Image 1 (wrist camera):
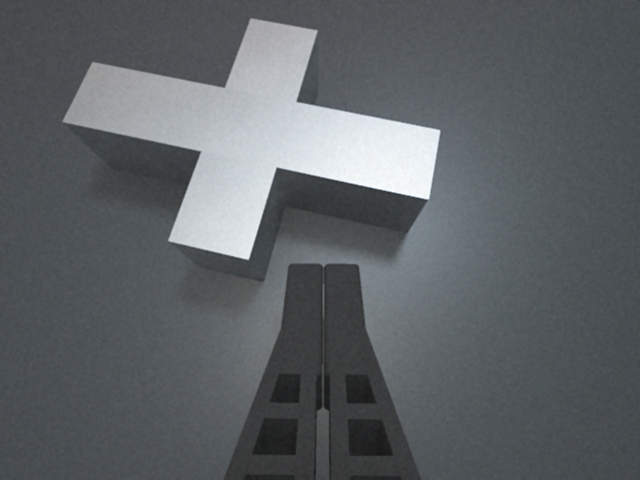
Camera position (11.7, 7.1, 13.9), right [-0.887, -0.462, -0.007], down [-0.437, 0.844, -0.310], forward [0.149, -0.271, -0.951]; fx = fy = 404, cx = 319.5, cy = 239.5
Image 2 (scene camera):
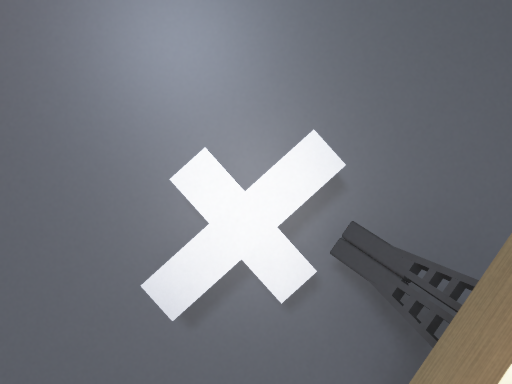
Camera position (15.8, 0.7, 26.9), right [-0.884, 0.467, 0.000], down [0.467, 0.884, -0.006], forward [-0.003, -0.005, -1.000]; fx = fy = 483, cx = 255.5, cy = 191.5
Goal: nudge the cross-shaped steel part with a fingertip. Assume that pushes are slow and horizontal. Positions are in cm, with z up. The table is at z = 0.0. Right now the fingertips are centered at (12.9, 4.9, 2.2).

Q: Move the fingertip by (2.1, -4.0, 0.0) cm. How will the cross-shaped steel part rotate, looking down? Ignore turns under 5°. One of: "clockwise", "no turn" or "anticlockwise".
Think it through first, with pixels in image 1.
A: The push goes from (323, 281) to (324, 146).
In image 1, it goes mostly up.
The center of mass is at (257, 151). Projected to the push's height, it's at (254, 141).
The push's line passes right of the center of mass.
Pushing up, right of the center of mass, turns it counterclockwise.
Answer: anticlockwise
